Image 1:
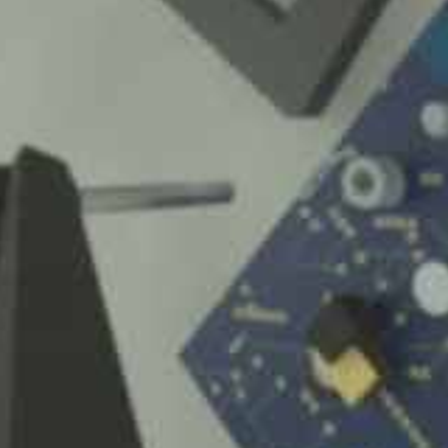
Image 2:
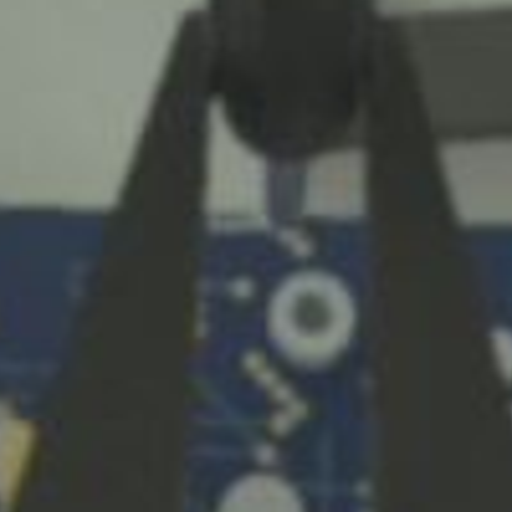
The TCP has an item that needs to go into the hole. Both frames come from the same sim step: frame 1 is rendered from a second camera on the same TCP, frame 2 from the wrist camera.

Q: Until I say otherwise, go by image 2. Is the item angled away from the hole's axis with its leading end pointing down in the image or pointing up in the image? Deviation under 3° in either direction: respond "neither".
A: neither
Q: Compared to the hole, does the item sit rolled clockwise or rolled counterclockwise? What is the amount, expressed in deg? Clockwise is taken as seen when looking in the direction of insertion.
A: Unclear from this view: probably between 11.0° clockwise and 20.0° counterclockwise. I'd look again from closer, or from another side.
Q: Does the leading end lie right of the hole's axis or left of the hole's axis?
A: Left
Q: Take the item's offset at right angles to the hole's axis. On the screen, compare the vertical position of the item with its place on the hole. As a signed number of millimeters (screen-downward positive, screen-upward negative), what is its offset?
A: -2 mm
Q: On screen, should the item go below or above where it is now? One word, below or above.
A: below
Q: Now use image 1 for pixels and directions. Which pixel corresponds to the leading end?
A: (227, 191)
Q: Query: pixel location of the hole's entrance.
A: (363, 182)
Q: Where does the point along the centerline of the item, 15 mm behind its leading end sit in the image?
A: (159, 196)
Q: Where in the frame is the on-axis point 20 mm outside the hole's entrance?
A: (282, 185)
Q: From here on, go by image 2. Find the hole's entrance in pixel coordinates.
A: (312, 313)
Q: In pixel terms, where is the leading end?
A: (284, 213)
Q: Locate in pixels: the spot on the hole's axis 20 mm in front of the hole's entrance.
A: (315, 260)
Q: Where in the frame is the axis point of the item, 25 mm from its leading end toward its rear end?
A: (287, 133)
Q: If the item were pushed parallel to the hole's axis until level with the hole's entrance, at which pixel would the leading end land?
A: (282, 294)
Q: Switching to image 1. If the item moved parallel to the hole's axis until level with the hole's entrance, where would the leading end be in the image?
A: (346, 187)
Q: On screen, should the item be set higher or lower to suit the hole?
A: higher
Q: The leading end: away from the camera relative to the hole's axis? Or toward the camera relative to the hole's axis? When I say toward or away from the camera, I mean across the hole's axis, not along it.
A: Away
